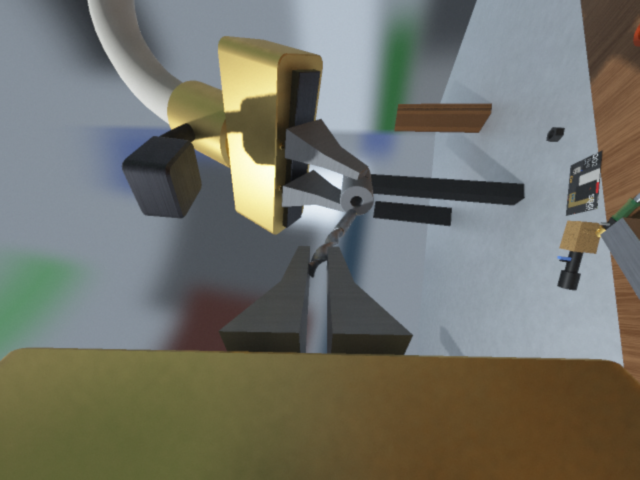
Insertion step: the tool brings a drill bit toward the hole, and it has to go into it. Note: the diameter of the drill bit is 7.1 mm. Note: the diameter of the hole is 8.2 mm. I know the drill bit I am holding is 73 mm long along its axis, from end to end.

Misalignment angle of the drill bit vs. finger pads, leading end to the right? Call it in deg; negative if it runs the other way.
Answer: 20
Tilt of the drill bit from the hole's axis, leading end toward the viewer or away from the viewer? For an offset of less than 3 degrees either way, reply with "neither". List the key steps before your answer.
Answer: Leading end at [352, 213]
50 mm back along its center line: [328, 246]
If it were straight, that would be at [350, 263]
The difference has a component of 14.2 px toward the viewer
At about 1.46 px/mm, that's 14.2 / 1.46 = 9.7 mm
Its rear end leans asin(9.7 / 50) = 11° that way, so its leading end points away from the viewer
Answer: Away
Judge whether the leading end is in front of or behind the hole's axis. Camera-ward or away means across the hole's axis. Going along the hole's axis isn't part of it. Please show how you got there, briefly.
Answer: Leading end at [352, 213], hole at [356, 201]
Gap along the axis ≈ 2.0 mm
Pushed straight in, it lands at [352, 212]
Its miss has a component of 10.5 px away from the viewer
Scale that way ≈ 1.28 px/mm
Offset = 10.5 / 1.28 = 8.2 mm
Answer: Behind
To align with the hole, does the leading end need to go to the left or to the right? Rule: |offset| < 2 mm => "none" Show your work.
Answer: Leading end at [352, 213], hole at [356, 201]
Gap along the axis ≈ 2.0 mm
Pushed straight in, it lands at [352, 212]
Its miss has a component of 4.5 px to the left
Scale that way ≈ 1.47 px/mm
Offset = 4.5 / 1.47 = 3.1 mm
Answer: Right
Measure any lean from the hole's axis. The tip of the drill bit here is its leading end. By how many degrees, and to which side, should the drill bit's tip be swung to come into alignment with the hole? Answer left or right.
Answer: 13 degrees, left
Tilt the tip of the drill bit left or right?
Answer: Left
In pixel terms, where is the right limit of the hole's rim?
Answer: [362, 201]
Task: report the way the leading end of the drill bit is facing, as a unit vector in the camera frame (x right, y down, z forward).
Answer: [0.36, -0.42, 0.83]
